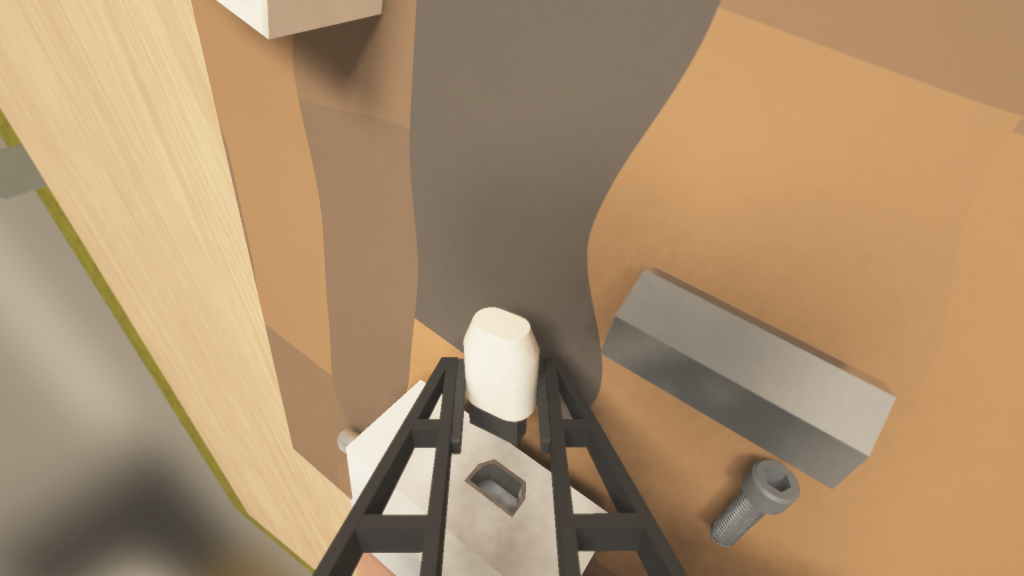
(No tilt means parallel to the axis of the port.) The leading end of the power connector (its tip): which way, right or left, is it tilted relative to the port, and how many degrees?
Right, 8°
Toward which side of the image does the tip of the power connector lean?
Right
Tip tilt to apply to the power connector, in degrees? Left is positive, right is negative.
+8°
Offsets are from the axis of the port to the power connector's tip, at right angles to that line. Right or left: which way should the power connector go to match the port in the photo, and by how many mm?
Right, 3.1 mm
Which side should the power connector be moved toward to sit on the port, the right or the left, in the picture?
right
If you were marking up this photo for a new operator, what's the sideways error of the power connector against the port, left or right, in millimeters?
Left, 3.1 mm
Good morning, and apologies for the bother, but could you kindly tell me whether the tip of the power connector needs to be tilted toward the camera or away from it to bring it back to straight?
Away
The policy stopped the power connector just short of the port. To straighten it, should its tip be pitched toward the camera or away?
Its tip should be pitched away from the camera.
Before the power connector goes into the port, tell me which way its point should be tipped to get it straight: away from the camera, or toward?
Away
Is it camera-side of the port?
No.
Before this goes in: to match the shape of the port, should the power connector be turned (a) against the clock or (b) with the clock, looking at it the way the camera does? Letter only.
b
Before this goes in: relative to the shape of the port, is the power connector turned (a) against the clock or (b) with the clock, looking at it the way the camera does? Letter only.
a
